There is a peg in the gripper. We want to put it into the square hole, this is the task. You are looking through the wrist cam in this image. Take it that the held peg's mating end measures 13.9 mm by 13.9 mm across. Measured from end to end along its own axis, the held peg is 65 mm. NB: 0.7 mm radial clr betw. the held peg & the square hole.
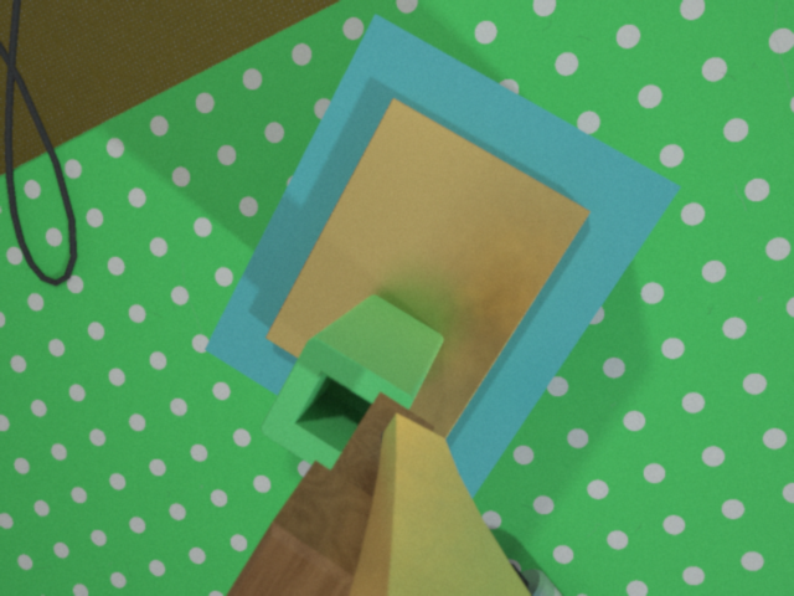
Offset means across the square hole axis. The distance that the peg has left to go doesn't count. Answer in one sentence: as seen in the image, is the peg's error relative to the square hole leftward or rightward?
Its error is rightward.

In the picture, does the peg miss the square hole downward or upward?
It misses upward in the picture.

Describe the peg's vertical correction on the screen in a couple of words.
Move it down

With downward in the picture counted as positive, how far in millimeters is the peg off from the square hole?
-2 mm
